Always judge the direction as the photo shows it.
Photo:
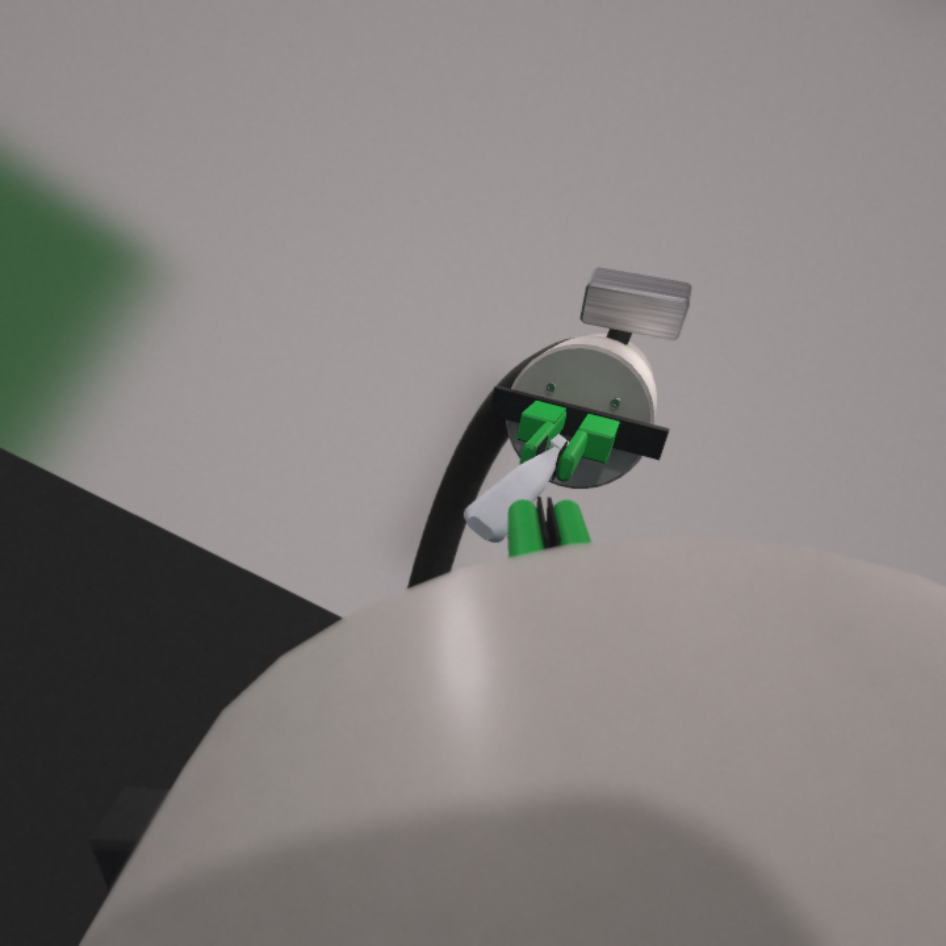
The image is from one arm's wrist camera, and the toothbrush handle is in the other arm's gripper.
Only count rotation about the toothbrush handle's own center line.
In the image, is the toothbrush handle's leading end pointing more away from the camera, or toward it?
toward
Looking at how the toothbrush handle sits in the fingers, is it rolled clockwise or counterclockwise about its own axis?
clockwise
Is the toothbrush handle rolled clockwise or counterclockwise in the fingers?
clockwise
